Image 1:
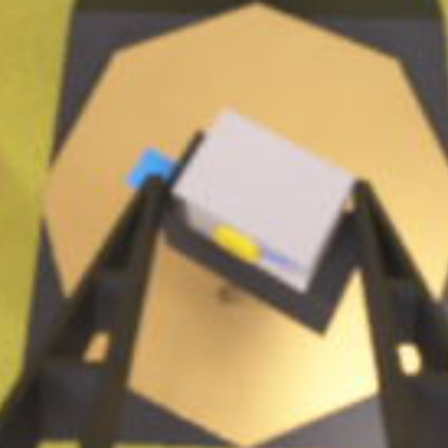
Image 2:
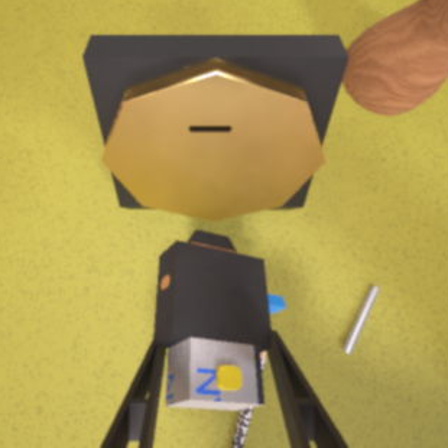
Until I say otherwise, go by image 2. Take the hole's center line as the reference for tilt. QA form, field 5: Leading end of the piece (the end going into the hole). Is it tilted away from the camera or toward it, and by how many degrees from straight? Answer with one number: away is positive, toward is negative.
-5.0°
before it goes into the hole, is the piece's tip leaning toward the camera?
yes
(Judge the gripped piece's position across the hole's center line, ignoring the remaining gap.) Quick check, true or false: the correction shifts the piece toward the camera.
False
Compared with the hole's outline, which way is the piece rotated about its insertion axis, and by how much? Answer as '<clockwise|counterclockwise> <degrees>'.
clockwise 27.6
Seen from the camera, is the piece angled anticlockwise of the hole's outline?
No
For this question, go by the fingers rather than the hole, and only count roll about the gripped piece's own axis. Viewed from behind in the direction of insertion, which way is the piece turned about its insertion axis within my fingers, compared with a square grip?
Clockwise
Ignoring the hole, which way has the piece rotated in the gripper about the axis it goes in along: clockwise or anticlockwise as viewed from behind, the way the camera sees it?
clockwise
